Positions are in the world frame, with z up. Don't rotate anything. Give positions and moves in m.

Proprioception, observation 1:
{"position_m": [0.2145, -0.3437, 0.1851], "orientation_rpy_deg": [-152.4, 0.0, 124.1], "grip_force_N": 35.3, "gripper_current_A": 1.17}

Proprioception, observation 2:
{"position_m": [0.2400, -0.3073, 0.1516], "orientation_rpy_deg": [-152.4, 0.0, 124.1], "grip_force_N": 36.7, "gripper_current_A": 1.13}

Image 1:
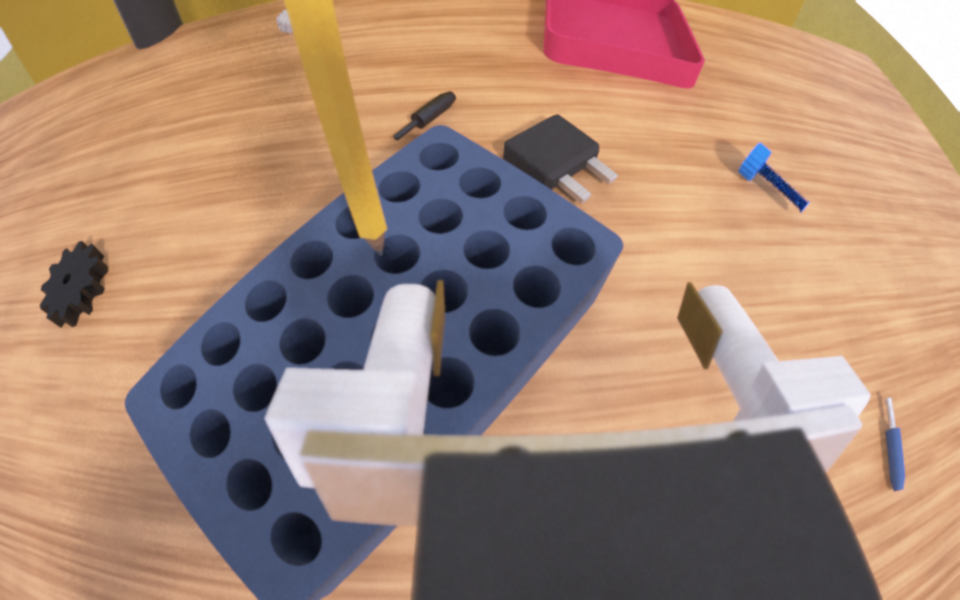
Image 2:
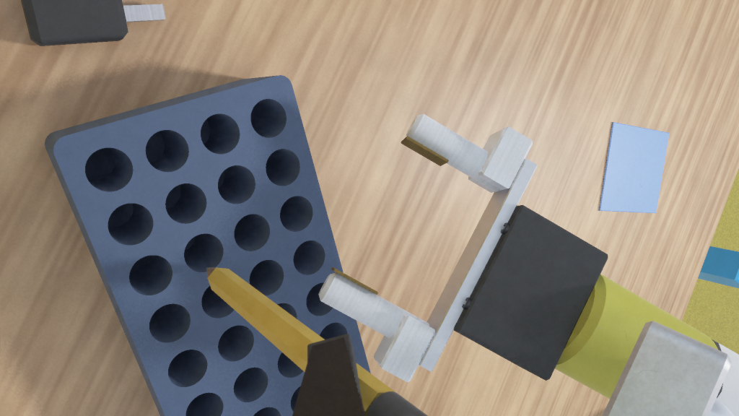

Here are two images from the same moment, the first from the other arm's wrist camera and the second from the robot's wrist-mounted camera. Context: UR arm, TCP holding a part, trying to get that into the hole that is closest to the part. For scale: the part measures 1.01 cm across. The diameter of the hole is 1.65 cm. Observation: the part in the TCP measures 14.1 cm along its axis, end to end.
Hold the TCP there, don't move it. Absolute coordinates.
[0.2400, -0.3073, 0.1516]
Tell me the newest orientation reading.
[-152.4, 0.0, 124.1]
